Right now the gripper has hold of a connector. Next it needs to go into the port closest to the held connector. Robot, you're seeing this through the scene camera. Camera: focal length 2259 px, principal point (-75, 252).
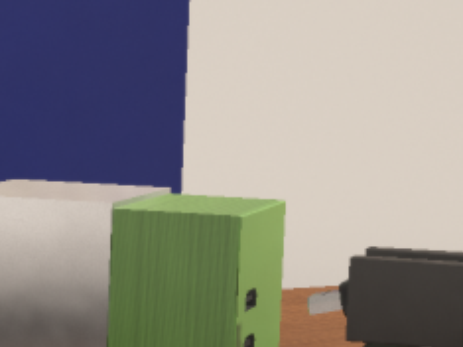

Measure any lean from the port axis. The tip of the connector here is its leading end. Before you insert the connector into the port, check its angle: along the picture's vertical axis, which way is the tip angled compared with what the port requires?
Down
